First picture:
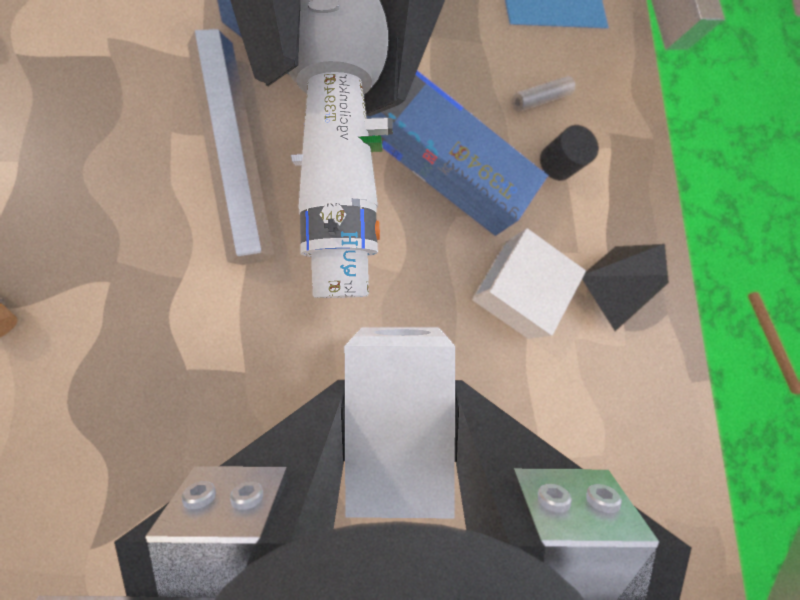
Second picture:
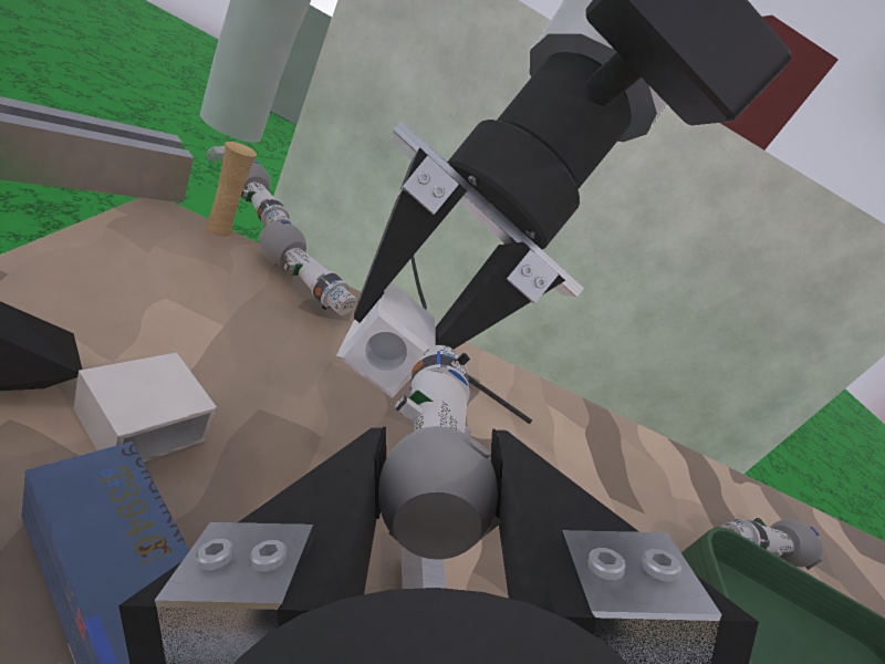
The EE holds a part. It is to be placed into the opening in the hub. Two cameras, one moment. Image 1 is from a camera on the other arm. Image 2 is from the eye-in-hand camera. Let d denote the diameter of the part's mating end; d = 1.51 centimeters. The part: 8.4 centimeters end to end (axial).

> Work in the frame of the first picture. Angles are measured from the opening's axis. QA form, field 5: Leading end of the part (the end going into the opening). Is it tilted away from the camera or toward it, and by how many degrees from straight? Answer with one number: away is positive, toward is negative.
-4°

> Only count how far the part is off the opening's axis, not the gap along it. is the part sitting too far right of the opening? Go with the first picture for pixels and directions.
no

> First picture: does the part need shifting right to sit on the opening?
yes

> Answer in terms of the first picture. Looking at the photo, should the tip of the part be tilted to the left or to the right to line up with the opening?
To the left.

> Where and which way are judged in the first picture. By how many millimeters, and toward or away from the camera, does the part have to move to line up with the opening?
13.5 mm away from the camera.
